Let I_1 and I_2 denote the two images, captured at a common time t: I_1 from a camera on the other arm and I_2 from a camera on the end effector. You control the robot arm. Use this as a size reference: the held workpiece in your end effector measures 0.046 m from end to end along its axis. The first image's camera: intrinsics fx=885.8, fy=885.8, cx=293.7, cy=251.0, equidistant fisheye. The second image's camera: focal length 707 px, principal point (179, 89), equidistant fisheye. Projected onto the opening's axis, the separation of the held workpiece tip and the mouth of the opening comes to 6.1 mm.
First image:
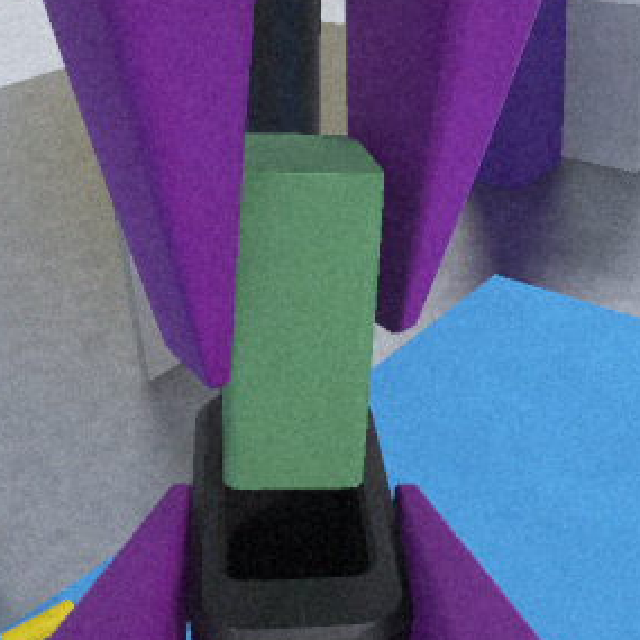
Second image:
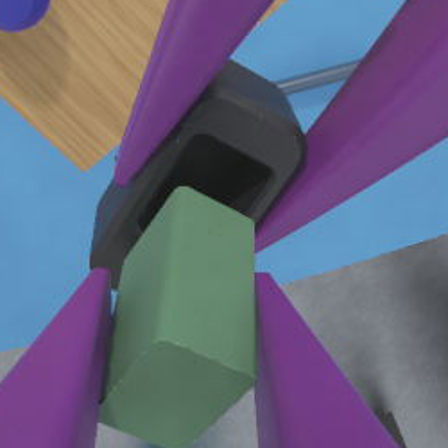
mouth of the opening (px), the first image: (292, 505)
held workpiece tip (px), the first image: (287, 441)
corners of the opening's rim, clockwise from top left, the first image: (223, 449), (349, 445), (372, 569), (224, 576)
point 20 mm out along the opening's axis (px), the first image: (292, 400)
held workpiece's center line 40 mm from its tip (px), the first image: (296, 192)
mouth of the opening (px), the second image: (204, 203)
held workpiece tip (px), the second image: (187, 244)
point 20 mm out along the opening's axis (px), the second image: (210, 250)
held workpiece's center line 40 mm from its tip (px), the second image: (173, 376)
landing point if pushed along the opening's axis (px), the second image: (186, 231)
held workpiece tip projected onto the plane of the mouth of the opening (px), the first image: (287, 470)

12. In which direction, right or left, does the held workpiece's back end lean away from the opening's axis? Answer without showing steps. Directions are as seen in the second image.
left

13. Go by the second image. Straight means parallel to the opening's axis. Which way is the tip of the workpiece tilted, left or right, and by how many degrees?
Right, 7 degrees

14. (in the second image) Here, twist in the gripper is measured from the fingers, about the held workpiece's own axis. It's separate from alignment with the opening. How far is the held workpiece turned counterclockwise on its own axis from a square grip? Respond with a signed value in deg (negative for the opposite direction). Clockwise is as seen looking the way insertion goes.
-29

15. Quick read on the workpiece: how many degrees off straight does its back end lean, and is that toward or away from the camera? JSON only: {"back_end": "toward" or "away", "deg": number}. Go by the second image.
{"back_end": "away", "deg": 5}

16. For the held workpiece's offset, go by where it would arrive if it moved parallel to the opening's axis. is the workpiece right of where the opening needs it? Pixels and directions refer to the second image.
no

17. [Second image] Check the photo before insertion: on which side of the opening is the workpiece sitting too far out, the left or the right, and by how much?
The left, 4.8 mm

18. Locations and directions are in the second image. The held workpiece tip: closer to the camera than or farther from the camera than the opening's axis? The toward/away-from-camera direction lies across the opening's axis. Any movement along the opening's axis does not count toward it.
farther

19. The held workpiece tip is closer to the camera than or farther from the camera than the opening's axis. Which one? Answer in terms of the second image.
farther

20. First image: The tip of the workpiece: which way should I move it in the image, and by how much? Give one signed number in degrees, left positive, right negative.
-2°

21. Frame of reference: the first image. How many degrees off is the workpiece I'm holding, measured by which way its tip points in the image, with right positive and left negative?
-2°

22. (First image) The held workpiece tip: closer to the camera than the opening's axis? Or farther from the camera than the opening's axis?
farther
